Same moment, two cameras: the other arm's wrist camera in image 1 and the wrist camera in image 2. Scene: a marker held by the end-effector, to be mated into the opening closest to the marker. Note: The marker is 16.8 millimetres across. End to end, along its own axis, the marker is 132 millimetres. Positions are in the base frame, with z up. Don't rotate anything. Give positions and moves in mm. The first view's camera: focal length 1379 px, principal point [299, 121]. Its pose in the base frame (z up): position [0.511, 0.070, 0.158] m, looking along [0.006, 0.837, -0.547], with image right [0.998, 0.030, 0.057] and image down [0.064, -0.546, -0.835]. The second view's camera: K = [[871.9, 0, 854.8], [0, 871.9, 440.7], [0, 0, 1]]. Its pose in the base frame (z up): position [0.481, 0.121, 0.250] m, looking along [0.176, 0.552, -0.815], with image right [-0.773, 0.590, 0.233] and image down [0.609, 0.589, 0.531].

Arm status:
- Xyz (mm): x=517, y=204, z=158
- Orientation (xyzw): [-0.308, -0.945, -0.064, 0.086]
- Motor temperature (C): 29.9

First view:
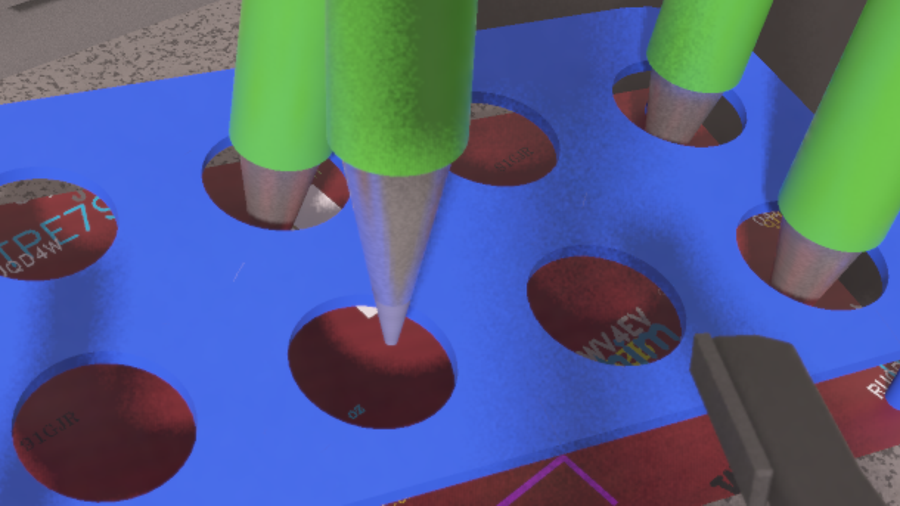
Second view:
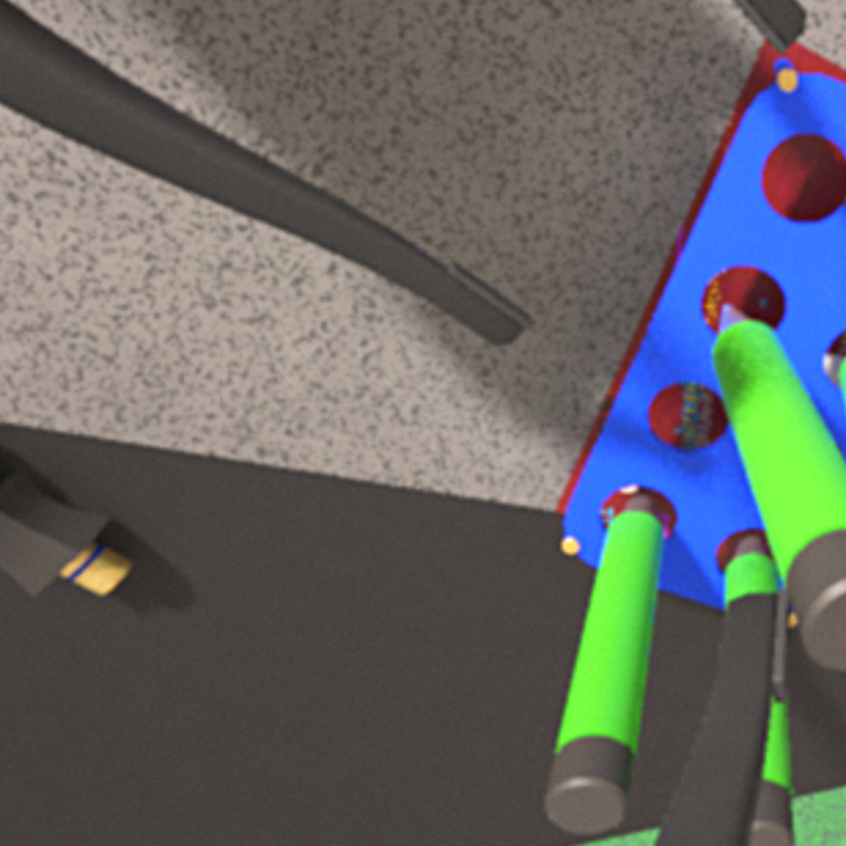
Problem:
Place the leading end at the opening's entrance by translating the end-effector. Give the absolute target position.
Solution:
x=516, y=211, z=148

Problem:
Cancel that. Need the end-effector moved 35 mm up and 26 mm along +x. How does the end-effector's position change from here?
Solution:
x=26, y=0, z=35
